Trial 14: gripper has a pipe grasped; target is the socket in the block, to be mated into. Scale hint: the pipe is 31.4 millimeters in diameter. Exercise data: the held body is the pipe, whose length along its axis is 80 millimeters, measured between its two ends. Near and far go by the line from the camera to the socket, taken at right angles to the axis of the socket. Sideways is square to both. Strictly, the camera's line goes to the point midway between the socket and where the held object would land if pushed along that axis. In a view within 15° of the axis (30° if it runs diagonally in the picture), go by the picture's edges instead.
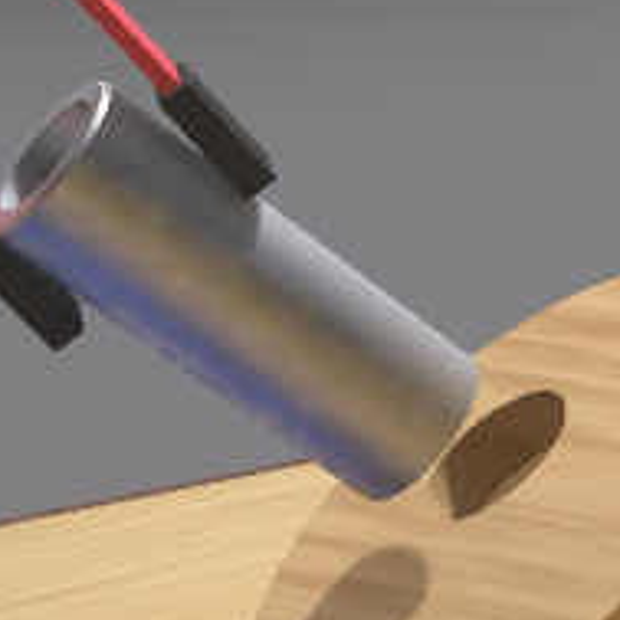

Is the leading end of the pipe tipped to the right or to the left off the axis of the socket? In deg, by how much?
10° right
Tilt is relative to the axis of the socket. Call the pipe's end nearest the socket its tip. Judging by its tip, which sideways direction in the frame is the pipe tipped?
Right
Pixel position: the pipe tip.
(419, 428)
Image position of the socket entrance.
(494, 455)
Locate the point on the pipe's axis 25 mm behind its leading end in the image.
(309, 348)
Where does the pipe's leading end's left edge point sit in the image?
(364, 496)
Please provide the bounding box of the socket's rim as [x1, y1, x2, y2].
[423, 390, 566, 522]
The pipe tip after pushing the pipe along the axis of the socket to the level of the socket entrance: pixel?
(465, 477)
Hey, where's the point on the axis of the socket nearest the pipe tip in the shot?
(448, 406)
